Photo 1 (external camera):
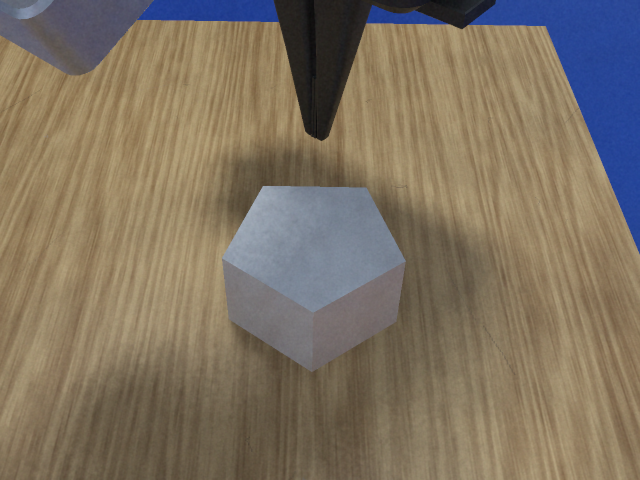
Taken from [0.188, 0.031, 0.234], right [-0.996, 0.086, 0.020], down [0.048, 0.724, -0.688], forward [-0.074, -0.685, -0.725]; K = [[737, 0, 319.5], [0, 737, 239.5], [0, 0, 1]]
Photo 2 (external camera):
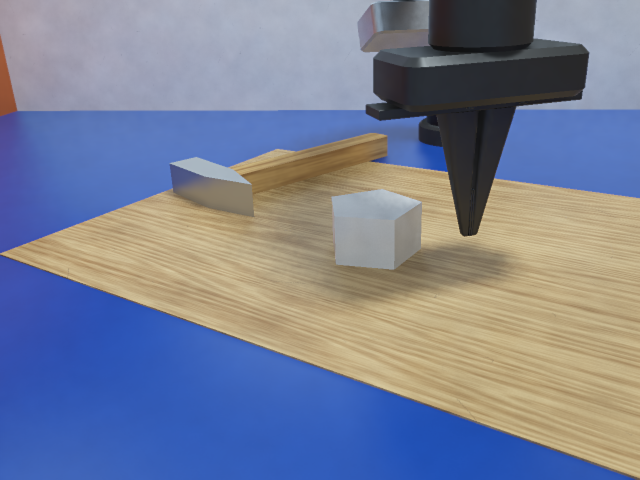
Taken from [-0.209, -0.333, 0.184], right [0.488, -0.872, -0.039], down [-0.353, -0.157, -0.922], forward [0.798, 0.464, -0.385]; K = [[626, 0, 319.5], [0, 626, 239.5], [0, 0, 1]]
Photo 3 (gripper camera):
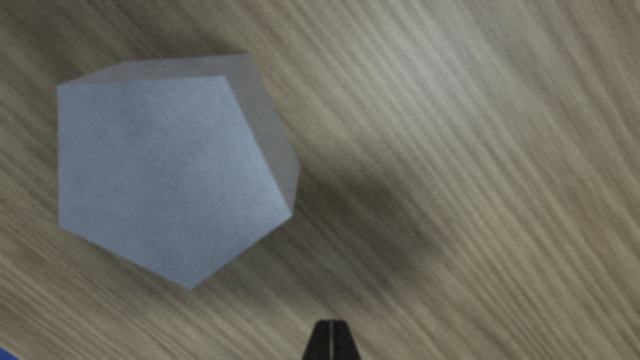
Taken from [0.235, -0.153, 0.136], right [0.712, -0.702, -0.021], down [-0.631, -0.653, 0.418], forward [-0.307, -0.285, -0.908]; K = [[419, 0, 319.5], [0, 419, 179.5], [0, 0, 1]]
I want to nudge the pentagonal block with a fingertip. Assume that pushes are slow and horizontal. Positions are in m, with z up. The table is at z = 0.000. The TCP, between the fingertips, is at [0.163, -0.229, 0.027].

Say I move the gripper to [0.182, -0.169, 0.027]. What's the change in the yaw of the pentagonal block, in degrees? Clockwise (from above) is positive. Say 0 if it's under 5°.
-17

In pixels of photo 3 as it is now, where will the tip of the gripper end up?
[235, 175]

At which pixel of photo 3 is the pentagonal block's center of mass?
[186, 161]

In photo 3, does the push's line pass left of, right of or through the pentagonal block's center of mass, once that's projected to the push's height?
Right of it
